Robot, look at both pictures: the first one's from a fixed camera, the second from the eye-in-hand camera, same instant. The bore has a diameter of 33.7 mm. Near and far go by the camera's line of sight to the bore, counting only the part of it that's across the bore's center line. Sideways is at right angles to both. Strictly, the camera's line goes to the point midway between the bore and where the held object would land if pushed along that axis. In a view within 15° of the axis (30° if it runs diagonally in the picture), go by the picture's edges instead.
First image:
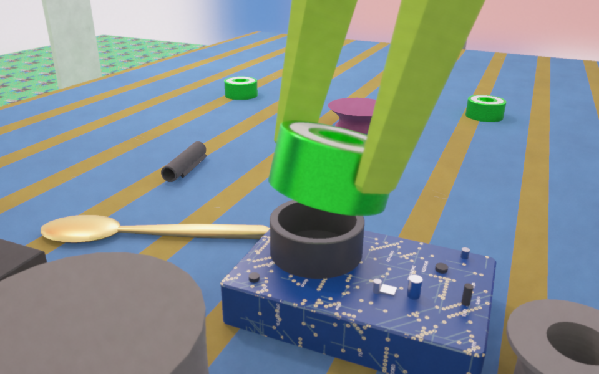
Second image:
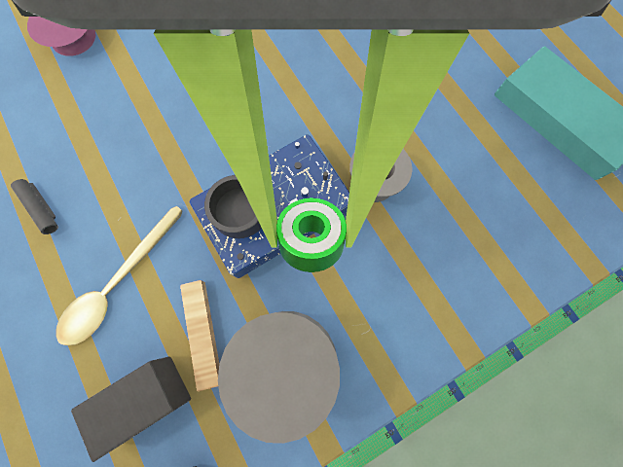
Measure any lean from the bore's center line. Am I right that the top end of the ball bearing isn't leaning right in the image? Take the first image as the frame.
No
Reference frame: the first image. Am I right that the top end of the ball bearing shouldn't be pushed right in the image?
Yes
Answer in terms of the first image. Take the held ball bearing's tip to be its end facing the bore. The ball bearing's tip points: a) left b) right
a
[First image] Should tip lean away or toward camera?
away
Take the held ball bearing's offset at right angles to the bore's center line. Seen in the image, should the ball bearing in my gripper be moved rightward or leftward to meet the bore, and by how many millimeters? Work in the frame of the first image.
Leftward, 3 mm
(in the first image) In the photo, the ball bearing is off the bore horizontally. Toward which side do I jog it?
The left side
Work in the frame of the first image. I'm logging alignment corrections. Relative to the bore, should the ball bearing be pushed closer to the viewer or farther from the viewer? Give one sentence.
It should be pushed farther from the viewer.
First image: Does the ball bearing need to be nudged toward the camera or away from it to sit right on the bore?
Away from it
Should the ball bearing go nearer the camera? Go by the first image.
No
